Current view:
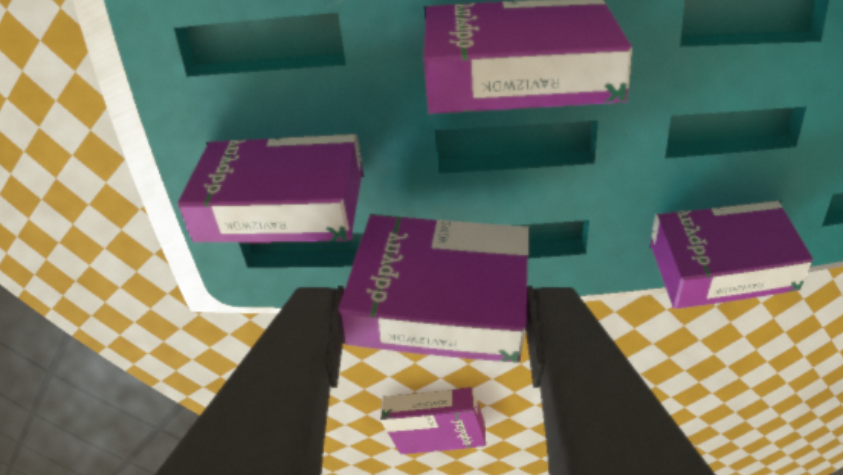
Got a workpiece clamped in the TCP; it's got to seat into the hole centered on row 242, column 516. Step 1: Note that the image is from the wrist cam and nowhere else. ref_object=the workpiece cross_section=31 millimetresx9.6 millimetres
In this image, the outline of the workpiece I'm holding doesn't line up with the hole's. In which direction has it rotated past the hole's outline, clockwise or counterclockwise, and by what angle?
Clockwise, 4°.
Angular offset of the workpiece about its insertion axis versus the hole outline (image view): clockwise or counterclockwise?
clockwise
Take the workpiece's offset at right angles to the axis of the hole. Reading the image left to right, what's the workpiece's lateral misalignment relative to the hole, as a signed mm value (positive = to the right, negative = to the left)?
-14.1 mm
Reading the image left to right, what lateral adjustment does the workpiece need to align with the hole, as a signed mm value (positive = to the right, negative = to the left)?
+14.1 mm
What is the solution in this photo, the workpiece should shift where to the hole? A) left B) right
B
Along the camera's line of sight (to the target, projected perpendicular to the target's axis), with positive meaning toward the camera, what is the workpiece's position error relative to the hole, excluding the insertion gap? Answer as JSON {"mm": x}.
{"mm": 11.4}
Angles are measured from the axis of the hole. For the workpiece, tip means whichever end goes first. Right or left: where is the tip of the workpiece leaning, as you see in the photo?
right
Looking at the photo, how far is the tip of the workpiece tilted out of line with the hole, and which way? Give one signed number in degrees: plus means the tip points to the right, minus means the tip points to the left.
7°
